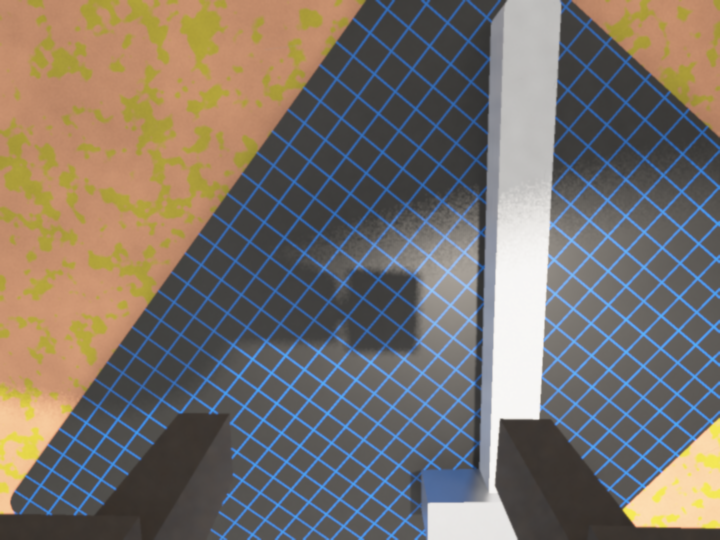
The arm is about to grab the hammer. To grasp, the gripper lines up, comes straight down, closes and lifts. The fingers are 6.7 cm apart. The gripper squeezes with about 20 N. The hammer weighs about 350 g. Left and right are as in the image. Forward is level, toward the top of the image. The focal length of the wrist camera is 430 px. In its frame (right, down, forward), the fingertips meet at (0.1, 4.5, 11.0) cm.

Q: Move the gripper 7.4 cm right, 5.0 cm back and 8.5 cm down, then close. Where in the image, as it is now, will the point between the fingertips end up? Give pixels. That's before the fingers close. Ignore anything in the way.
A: (522, 436)

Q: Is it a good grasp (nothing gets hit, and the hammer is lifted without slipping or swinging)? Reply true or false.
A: true
